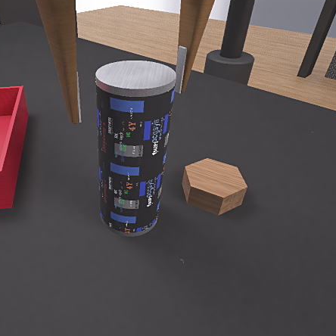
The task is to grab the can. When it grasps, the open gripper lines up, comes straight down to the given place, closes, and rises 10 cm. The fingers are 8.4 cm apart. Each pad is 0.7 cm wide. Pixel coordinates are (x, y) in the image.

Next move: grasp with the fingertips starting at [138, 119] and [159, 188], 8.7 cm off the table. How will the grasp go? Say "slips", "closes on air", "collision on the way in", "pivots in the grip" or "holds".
collision on the way in
